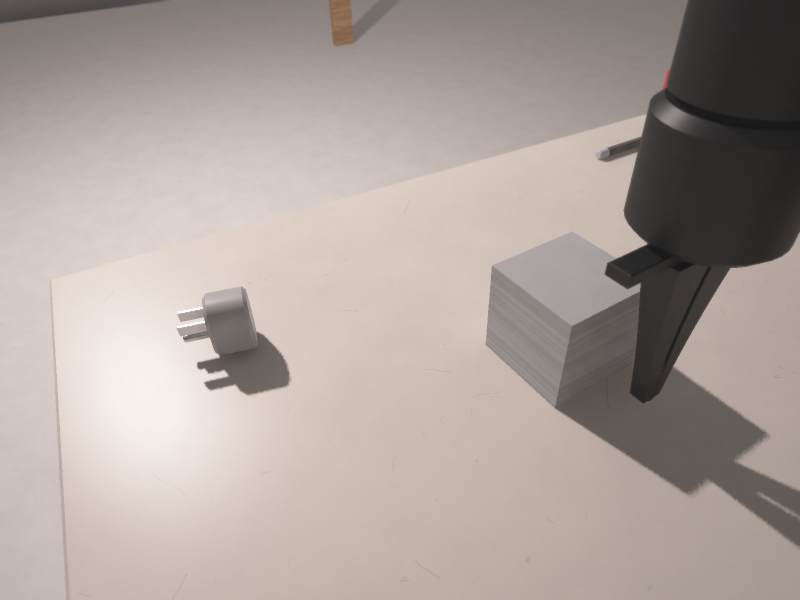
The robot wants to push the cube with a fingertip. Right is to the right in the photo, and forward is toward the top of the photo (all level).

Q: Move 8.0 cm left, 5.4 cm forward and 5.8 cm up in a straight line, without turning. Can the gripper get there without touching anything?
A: No.
